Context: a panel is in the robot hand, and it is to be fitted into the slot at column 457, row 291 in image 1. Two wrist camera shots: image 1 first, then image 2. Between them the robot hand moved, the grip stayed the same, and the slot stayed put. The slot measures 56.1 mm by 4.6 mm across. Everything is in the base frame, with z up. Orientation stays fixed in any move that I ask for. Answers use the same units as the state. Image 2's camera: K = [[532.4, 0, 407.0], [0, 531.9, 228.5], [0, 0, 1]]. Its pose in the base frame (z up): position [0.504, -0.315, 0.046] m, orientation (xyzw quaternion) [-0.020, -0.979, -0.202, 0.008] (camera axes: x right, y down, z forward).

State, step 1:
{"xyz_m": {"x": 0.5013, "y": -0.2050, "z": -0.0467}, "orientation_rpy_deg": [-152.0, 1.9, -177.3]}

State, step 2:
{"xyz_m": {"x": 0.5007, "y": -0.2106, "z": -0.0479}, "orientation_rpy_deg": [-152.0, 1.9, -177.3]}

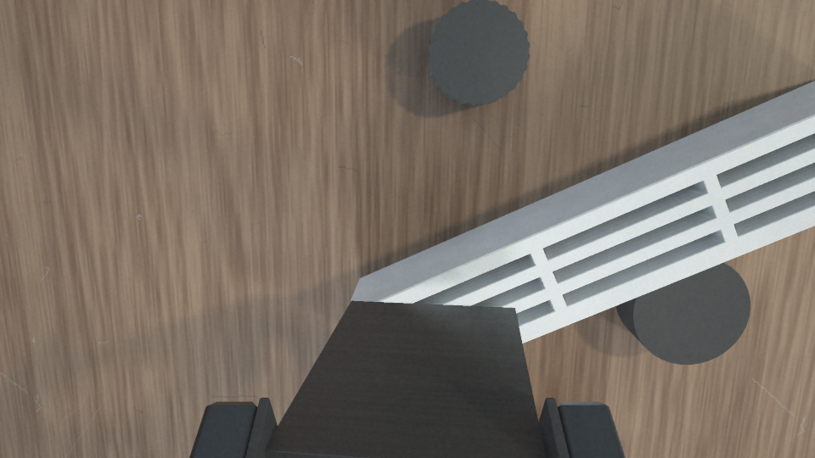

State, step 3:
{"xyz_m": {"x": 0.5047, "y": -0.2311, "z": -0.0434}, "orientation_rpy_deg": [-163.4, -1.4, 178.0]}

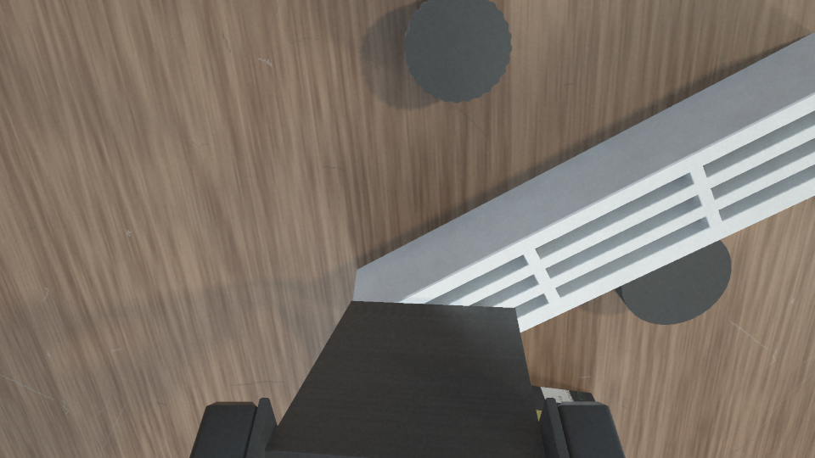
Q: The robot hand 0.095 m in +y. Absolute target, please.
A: {"x": 0.5047, "y": -0.1361, "z": -0.0434}

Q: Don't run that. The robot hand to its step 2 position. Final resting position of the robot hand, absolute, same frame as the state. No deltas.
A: {"x": 0.5007, "y": -0.2106, "z": -0.0479}
